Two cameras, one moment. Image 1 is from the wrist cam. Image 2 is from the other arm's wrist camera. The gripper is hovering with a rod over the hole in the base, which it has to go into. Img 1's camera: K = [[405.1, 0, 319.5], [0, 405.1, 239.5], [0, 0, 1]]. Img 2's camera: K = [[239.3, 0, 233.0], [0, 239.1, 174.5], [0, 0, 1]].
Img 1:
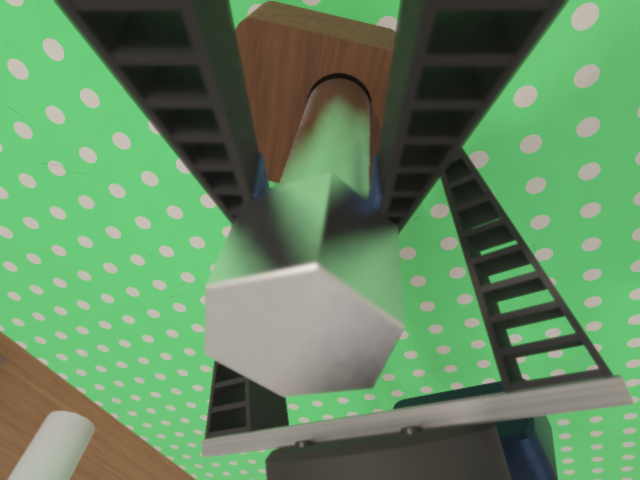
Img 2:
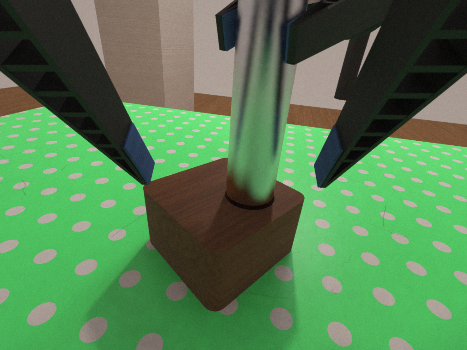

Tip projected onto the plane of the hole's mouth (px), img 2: (249, 195)
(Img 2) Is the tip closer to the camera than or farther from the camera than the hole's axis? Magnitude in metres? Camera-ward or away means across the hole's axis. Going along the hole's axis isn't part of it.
Closer, 0.0005 m
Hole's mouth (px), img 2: (249, 194)
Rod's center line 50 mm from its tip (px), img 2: (261, 96)
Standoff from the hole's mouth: 0.0026 m
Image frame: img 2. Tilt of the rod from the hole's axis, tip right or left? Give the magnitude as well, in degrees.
0.0 degrees
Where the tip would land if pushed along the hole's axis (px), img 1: (338, 108)
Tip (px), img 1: (338, 110)
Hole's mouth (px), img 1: (338, 107)
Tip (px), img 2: (249, 191)
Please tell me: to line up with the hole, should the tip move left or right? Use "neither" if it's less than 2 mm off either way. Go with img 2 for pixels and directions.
neither
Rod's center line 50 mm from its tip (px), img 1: (327, 170)
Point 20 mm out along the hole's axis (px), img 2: (253, 162)
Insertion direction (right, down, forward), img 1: [0.10, -0.62, 0.78]
